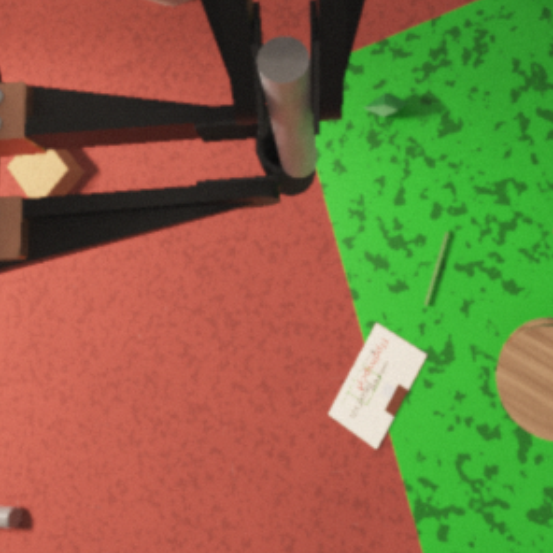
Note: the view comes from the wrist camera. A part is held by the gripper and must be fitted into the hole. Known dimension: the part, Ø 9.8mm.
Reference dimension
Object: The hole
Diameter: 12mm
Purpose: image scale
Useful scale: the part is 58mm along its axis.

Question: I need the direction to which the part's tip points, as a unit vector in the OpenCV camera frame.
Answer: [0.05, 0.33, 0.94]
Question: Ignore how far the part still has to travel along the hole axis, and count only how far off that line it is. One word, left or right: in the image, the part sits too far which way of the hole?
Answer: right
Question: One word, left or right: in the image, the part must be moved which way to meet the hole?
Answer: left
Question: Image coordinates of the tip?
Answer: [299, 160]
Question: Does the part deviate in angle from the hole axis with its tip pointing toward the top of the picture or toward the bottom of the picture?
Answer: Down
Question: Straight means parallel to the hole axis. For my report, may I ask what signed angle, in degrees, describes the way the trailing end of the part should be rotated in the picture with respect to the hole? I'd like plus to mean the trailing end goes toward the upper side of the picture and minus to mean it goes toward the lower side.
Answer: -5°
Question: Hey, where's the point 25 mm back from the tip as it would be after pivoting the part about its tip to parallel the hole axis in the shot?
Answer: [294, 135]
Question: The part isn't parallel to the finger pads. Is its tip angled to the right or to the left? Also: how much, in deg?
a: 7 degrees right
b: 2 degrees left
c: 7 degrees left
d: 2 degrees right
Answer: d
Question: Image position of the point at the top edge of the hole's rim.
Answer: [283, 123]
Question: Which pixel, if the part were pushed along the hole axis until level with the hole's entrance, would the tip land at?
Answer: [299, 161]
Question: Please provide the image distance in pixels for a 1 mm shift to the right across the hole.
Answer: 3.6
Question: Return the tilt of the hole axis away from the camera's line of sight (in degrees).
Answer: 15
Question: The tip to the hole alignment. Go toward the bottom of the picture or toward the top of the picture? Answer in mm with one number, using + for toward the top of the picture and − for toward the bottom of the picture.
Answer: 5
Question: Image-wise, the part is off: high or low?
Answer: Low
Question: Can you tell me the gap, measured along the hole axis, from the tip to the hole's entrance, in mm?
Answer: 1
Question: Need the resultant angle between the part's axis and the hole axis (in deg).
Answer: 5
